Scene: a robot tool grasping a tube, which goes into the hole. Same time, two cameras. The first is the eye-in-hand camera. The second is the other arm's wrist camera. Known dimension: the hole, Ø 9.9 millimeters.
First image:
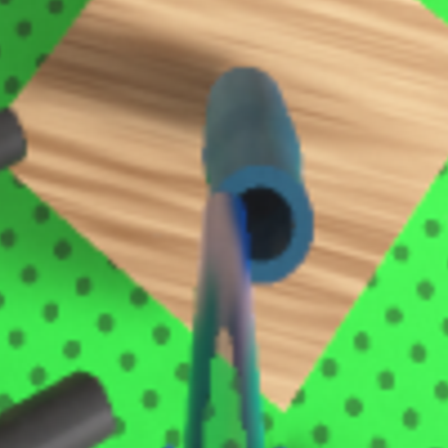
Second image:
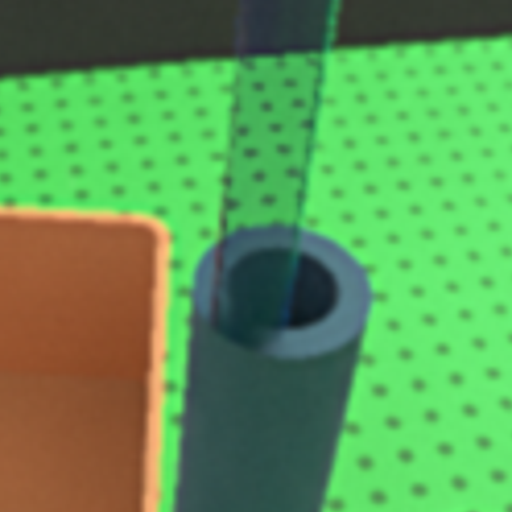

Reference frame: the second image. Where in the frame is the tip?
(248, 318)
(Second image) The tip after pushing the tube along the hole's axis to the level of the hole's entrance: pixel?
(247, 325)
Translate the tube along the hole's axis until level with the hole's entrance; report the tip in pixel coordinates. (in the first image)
(223, 214)
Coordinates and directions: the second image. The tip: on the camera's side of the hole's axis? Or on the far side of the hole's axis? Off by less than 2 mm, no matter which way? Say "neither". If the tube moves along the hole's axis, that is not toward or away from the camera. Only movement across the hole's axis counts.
camera's side
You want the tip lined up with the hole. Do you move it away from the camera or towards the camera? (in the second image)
away
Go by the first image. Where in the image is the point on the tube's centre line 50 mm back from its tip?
(223, 313)
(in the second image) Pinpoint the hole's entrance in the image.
(282, 287)
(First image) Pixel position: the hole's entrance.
(260, 223)
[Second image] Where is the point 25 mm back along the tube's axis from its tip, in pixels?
(278, 78)
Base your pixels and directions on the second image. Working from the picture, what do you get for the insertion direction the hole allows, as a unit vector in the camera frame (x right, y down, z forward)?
[-0.05, 0.73, 0.68]
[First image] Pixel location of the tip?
(223, 215)
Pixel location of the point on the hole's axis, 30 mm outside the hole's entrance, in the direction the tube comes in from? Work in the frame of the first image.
(267, 276)
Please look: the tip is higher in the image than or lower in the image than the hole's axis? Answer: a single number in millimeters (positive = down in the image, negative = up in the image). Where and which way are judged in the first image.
-1
